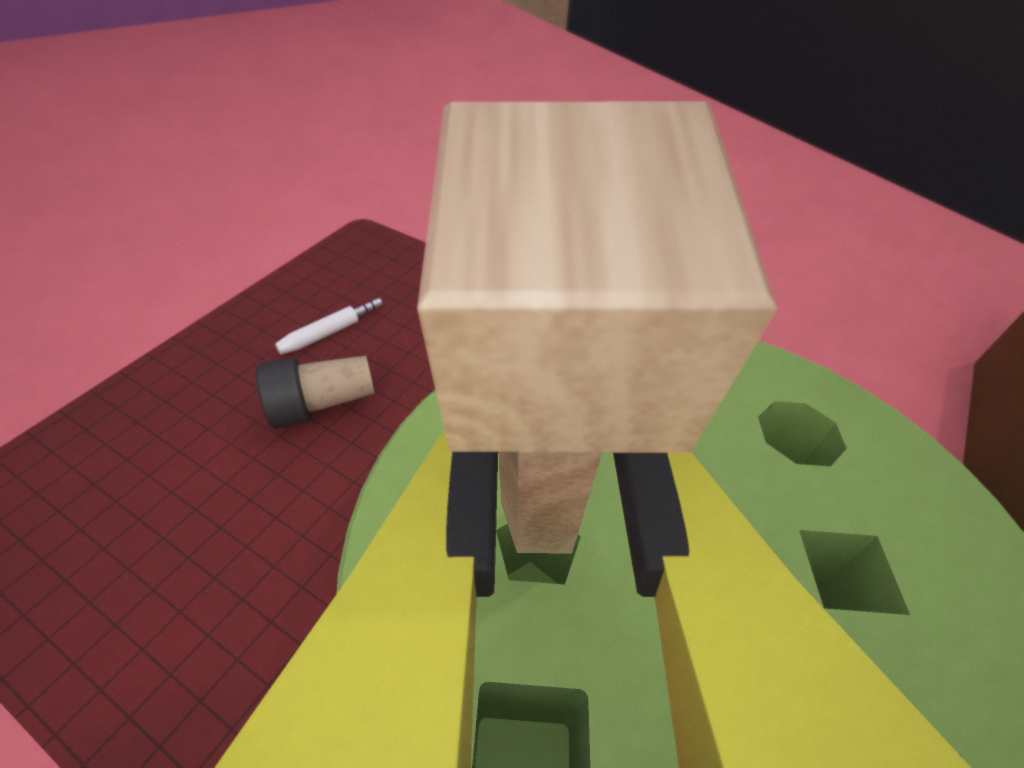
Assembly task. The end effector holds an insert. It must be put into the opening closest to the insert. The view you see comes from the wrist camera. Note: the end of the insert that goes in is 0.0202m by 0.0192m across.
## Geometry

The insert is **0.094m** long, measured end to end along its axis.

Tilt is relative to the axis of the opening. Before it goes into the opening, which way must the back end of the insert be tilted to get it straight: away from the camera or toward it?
The back end must be tilted 10° away from the camera.
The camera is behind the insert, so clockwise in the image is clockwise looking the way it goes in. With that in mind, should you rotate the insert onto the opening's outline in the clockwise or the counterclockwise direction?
Rotate it in the clockwise direction.
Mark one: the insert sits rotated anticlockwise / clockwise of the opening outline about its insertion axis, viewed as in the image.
anticlockwise
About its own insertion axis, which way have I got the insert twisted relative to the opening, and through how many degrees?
Counterclockwise, through 3 degrees.
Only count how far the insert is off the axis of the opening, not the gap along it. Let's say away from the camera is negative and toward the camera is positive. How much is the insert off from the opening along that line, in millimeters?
-2.2 mm
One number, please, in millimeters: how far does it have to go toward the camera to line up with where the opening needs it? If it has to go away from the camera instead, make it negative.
+2.2 mm
